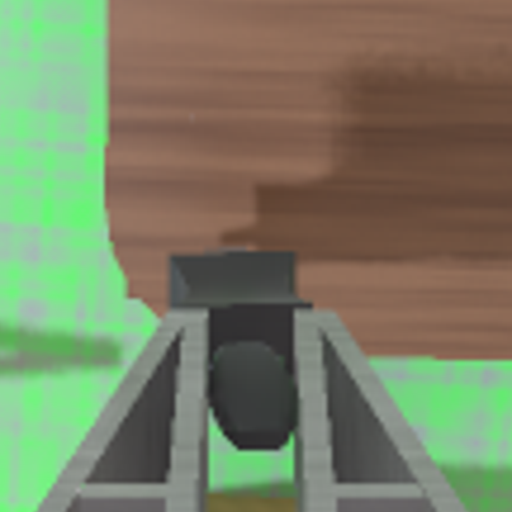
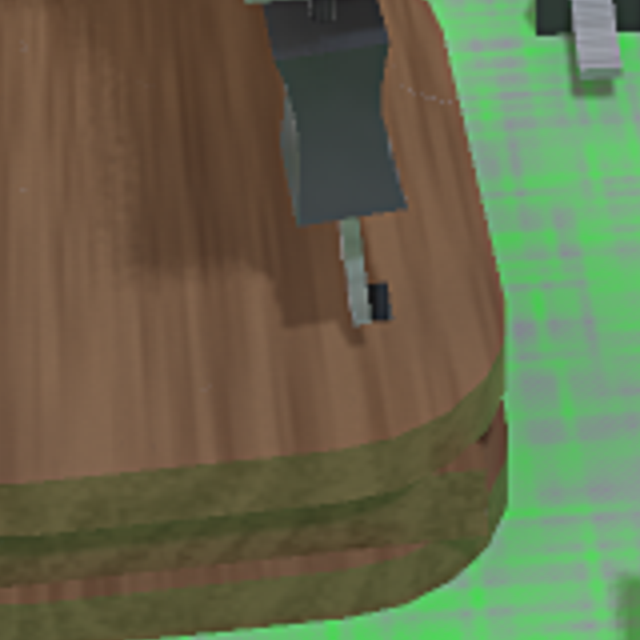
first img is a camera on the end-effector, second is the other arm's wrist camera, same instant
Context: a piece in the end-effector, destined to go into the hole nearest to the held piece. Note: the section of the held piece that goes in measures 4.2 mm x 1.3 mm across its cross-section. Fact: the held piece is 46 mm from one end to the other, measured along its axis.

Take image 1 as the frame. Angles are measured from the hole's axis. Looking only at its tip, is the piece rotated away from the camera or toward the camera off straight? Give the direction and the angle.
Away from the camera, 2°
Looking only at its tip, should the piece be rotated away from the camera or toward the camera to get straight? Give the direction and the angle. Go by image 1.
Toward the camera, 2°
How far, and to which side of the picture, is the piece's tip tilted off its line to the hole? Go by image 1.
3° to the left
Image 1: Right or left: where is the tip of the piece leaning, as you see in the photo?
left
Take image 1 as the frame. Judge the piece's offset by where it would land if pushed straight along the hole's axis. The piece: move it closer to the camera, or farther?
Farther
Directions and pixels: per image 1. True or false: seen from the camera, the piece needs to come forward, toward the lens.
False
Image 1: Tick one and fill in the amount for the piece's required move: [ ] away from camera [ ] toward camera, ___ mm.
Away from camera, 2 mm
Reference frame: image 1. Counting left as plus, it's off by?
5 mm
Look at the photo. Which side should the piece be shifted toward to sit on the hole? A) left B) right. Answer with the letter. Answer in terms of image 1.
B
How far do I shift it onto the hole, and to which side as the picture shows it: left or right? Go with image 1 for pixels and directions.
5 mm to the right
